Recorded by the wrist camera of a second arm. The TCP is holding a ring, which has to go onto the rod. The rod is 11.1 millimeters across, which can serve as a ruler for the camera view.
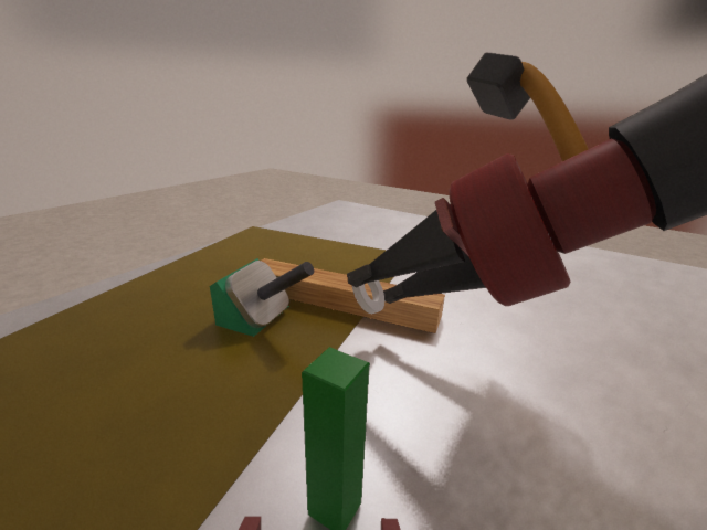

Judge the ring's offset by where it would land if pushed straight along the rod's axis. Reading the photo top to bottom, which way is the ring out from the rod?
Toward the bottom
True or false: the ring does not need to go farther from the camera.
True
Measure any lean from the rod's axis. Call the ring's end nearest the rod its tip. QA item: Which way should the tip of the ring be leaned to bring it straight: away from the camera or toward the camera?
The tip should be leaned 3° away from the camera.
